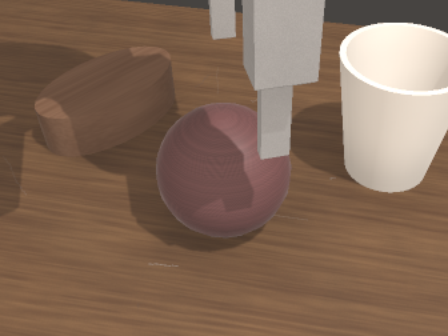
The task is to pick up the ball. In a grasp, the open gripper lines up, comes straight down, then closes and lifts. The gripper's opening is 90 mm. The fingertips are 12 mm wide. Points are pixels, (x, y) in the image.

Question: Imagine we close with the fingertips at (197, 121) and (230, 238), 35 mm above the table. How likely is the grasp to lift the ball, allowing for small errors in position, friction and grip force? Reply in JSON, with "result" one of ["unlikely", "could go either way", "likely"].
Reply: {"result": "likely"}
